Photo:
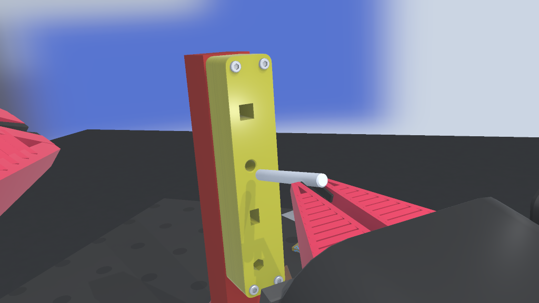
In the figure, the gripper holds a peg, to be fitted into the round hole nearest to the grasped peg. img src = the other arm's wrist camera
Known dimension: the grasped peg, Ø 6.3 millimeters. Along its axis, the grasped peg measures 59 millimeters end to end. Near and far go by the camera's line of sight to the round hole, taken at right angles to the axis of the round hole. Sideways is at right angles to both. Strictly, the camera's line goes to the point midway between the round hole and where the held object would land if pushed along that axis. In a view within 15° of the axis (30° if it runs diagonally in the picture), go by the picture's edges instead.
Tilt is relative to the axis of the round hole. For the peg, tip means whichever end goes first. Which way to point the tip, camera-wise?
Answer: Toward the camera.
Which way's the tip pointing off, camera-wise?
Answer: Away from the camera.
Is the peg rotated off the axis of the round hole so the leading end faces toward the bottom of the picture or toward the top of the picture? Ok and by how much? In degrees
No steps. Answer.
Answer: 9° down
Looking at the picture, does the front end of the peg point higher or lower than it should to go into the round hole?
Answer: lower
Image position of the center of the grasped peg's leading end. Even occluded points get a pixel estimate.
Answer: x=259, y=174
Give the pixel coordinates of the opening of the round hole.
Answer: x=250, y=166
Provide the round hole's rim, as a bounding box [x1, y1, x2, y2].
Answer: [245, 160, 256, 171]
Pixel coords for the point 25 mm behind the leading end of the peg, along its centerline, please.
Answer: x=282, y=176
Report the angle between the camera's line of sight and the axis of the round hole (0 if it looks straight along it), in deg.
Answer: 31
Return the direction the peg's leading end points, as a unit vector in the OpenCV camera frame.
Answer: [-0.50, 0.00, 0.87]
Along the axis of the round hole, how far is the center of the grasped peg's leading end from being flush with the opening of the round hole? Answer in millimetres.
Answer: 10.3 mm
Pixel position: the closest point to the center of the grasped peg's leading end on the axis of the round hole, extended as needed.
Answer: x=259, y=169
